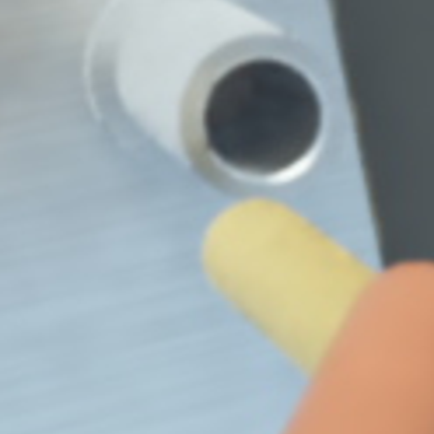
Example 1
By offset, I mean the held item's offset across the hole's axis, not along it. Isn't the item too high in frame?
No
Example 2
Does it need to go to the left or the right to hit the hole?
right
